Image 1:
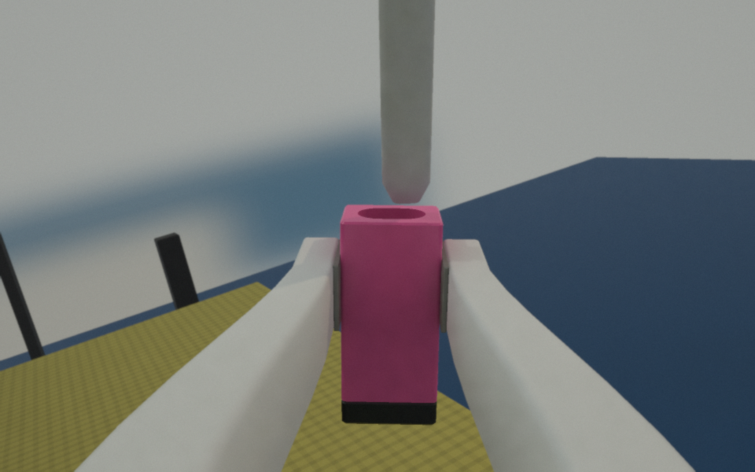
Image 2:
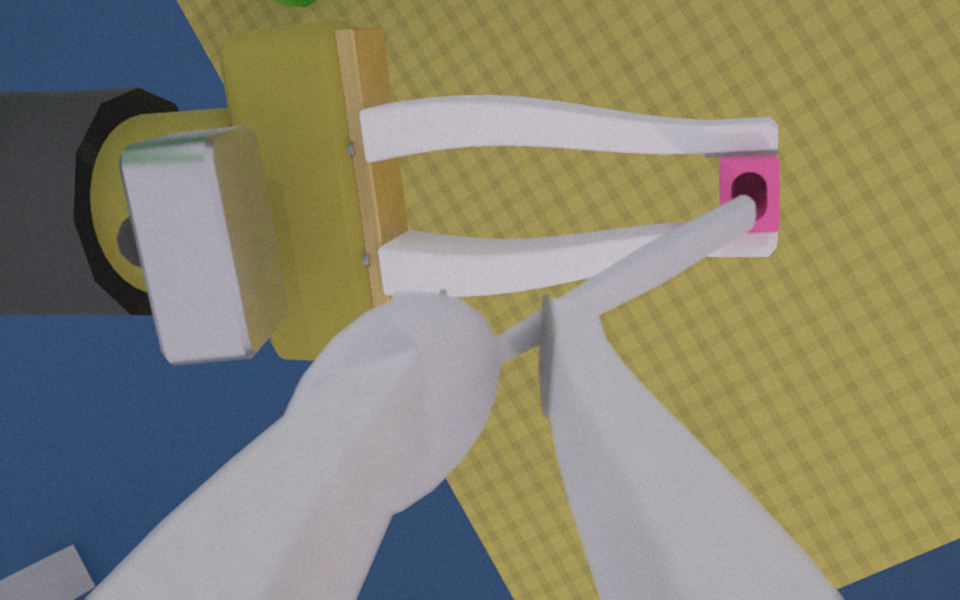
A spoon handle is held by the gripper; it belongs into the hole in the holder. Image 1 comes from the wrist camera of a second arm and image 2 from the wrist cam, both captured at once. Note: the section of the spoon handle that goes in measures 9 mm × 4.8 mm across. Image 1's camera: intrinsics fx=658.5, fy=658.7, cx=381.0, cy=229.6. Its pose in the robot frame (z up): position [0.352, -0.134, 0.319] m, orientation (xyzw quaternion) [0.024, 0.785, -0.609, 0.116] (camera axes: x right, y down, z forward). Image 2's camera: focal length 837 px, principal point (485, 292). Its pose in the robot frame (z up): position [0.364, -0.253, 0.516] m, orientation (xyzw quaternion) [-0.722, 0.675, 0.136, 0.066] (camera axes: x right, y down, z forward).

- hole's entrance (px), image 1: (391, 213)
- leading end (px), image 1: (406, 199)
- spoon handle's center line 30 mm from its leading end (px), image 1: (406, 44)
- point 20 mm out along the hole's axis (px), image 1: (393, 107)
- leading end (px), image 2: (749, 210)
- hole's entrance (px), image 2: (749, 197)
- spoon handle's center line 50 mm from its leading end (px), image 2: (664, 257)
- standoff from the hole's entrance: 3 mm
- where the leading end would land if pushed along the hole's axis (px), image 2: (749, 207)
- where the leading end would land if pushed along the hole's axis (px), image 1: (405, 213)

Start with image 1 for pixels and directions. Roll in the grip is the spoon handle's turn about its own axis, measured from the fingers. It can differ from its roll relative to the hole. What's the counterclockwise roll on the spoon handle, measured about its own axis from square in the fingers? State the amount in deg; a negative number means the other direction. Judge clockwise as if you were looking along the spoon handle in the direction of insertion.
12.4

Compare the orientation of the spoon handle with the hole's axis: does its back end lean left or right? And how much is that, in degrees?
left, 1.0 degrees

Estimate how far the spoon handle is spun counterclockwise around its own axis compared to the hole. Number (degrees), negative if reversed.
3.5

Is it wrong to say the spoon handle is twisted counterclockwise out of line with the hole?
No

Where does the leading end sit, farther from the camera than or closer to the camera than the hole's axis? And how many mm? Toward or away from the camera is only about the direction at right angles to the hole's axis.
0 mm

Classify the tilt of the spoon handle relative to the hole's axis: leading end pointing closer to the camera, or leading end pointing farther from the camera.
farther

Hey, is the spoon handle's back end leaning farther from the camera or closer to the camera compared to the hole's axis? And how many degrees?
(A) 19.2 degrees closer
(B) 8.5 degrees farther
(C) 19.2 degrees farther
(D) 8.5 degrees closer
A
